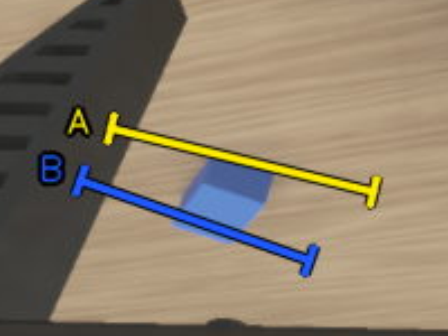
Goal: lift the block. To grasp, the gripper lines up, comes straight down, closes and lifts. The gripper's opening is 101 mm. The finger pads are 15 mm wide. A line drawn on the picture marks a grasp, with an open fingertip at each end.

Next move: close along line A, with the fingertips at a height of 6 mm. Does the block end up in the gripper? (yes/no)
no
